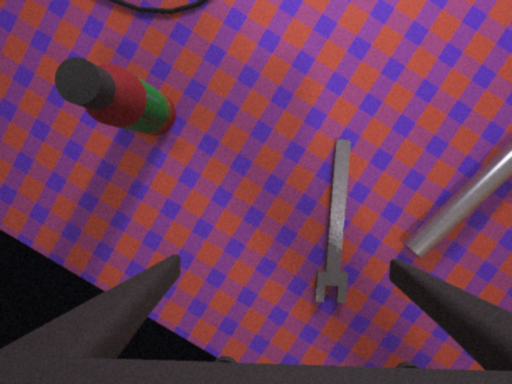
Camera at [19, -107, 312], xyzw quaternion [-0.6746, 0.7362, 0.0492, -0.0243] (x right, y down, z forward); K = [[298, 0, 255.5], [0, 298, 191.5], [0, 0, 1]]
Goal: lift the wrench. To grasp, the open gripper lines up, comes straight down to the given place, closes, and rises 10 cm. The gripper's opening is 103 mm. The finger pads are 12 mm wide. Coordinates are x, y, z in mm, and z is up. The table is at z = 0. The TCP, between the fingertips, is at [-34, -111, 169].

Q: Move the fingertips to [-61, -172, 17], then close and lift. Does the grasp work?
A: No.

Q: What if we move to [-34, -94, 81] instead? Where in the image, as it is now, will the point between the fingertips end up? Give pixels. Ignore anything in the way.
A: [254, 229]

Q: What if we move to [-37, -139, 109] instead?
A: [319, 238]

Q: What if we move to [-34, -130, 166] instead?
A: [320, 262]
